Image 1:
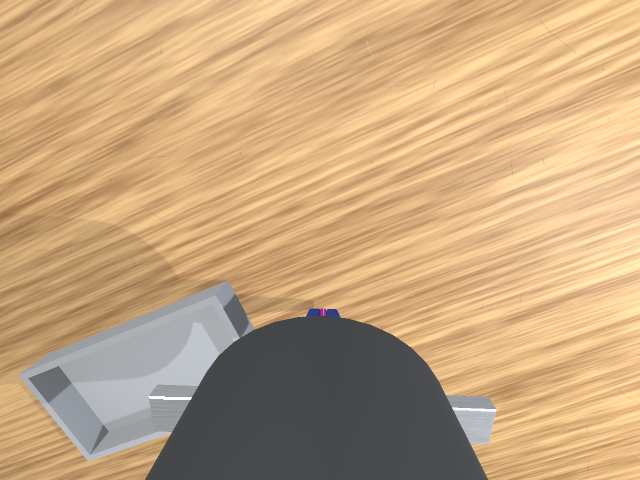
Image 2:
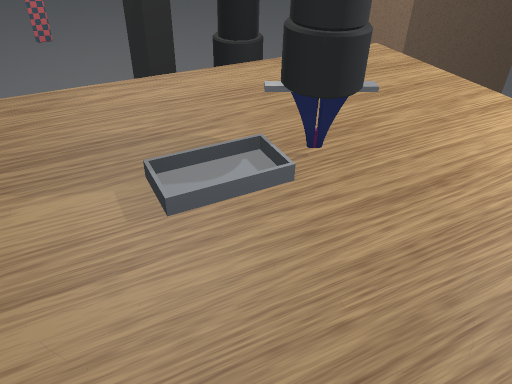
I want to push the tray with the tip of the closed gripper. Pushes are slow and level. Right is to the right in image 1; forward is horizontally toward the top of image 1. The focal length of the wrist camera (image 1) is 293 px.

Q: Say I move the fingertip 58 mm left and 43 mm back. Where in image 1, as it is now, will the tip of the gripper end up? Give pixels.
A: [224, 376]

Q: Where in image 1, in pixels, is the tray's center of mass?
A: [158, 370]

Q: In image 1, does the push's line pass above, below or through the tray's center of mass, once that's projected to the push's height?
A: Below it

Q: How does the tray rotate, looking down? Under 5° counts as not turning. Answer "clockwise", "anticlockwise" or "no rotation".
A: clockwise

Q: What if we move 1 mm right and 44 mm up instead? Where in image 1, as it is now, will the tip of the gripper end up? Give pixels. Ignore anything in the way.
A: [325, 367]

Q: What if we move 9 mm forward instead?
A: [323, 297]

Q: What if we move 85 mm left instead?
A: [170, 310]
